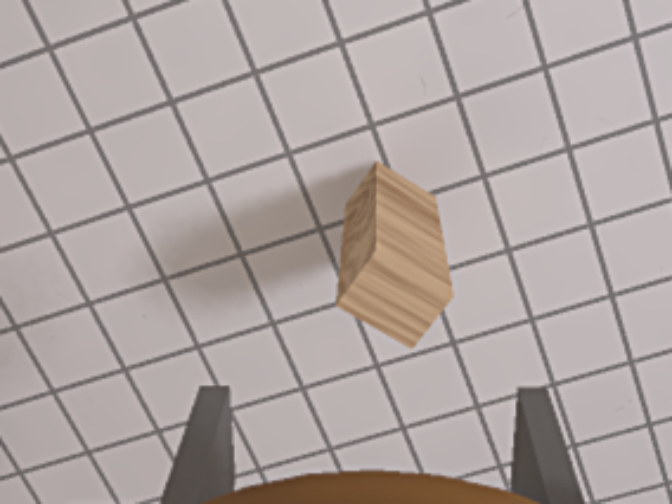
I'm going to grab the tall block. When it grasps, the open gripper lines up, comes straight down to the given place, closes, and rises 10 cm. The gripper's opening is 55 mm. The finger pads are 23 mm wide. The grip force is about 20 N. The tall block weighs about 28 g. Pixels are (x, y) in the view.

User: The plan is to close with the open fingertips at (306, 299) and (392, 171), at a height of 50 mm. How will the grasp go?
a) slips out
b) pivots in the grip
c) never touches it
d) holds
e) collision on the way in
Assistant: d
